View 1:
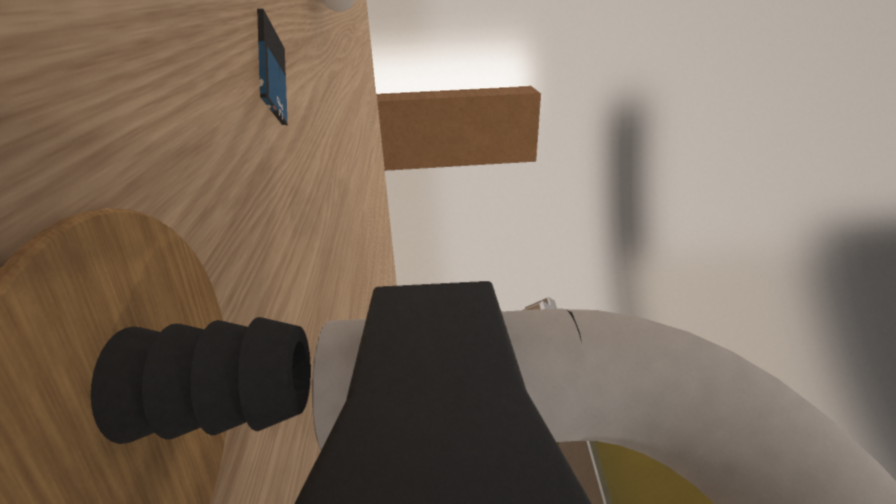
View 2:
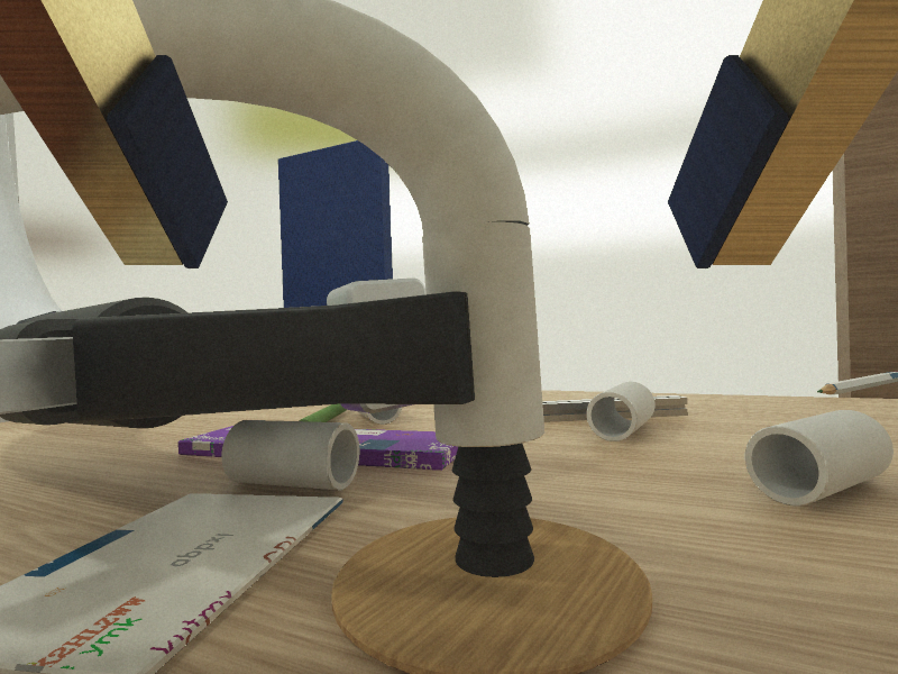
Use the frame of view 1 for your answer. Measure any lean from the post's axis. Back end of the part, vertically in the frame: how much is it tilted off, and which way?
2°, down
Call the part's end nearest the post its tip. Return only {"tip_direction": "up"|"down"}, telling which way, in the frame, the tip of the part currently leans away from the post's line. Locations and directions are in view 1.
{"tip_direction": "up"}
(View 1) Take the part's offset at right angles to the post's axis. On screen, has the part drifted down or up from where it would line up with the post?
Down
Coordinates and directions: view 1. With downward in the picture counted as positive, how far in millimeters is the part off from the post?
+3.2 mm
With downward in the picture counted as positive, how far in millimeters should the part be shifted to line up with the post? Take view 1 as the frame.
-3.2 mm
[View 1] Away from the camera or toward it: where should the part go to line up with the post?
Toward it
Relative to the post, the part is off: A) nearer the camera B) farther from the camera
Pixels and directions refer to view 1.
B
